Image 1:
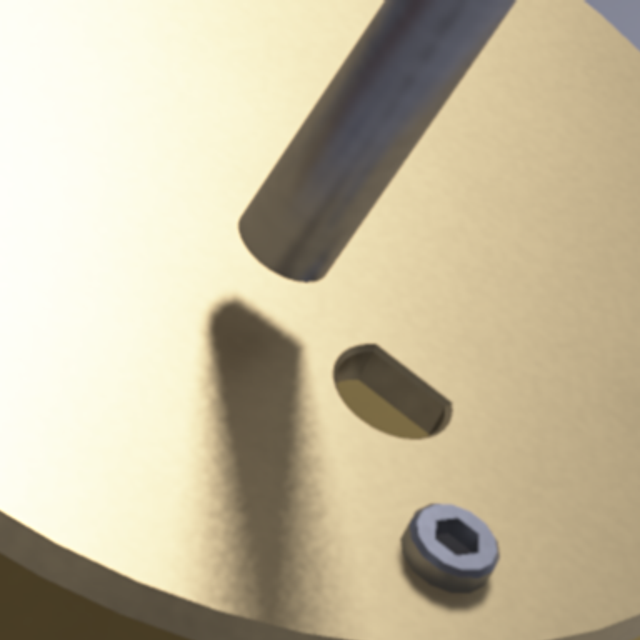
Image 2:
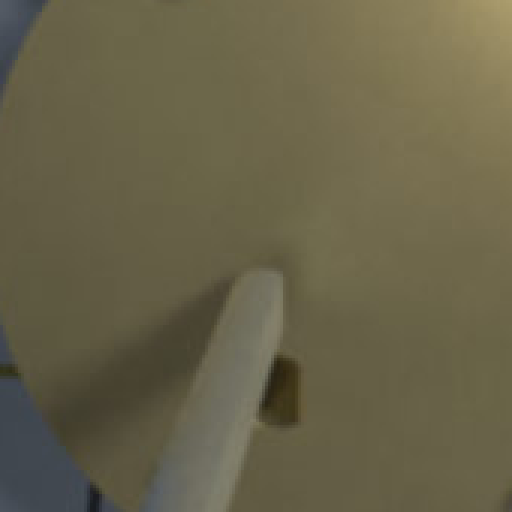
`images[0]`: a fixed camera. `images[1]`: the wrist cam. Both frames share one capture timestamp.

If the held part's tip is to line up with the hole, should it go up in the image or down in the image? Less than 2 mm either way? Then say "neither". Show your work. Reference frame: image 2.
Tip at (263, 300), hole at (275, 392)
Gap along the axis ≈ 4.2 mm
Pushed straight in, it lands at (274, 289)
Its miss has a component of 103.3 px up in the image
Scale that way ≈ 9.01 px/mm
Offset = 103.3 / 9.01 = 11.5 mm
Final answer: down

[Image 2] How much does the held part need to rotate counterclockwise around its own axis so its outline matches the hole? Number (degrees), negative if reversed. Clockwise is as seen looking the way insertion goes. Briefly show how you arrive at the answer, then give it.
Across its tip, its midline runs from (237, 300) to (290, 300)
Matched to the hole, that would run from (237, 300) to (290, 300)
So it's rolled about 0°
Final answer: 0

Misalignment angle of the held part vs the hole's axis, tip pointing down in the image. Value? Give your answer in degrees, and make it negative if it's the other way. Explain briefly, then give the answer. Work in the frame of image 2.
Tip at (263, 300)
30 mm back along its center line: (219, 425)
If it were straight, that would be at (169, 401)
The difference has a component of 24.5 px down in the image
At about 11.33 px/mm, that's 24.5 / 11.33 = 2.2 mm
Its tail end leans asin(2.2 / 30) = 4° that way, so its tip points up in the image
Final answer: -4

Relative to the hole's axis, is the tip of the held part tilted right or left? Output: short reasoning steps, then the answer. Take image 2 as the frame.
Tip at (263, 300)
30 mm back along its center line: (219, 425)
If it were straight, that would be at (169, 401)
The difference has a component of 47.6 px right
At about 11.49 px/mm, that's 47.6 / 11.49 = 4.1 mm
Its tail end leans asin(4.1 / 30) = 8° that way, so its tip points left
Final answer: left
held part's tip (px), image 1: (282, 247)
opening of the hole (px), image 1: (393, 391)
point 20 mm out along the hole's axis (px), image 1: (511, 181)
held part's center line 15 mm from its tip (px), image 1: (392, 84)
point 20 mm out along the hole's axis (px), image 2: (221, 464)
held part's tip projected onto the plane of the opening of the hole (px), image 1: (259, 290)

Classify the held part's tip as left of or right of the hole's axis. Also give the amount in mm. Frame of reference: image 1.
11.2 mm left

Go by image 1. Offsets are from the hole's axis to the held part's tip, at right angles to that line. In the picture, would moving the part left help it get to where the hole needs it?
No
